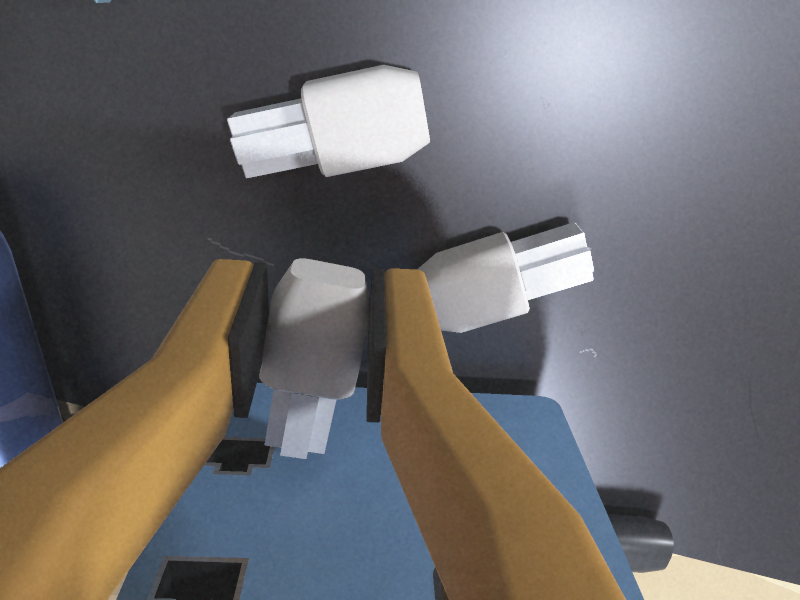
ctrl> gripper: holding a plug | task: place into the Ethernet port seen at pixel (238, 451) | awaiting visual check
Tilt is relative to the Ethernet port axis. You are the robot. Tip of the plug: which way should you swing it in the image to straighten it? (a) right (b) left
a
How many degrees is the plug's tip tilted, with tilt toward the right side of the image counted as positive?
-9°
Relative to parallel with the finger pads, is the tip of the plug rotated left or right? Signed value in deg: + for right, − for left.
-9
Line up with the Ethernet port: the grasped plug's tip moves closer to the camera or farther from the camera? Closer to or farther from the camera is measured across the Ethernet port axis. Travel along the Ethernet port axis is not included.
farther
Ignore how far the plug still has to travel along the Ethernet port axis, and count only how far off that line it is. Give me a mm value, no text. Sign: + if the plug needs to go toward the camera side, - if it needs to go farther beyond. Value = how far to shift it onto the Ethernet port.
-3.0
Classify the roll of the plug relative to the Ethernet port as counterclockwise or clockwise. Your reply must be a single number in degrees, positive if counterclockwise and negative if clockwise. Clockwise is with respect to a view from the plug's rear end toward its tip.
1
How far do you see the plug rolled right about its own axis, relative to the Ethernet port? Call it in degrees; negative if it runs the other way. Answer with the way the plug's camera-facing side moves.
1
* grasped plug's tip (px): [296, 439]
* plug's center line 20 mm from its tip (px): [312, 355]
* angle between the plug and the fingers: 95°
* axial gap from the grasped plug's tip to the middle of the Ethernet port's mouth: 4.6 mm
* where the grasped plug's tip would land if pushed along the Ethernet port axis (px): [296, 457]
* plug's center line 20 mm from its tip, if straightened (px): [296, 354]
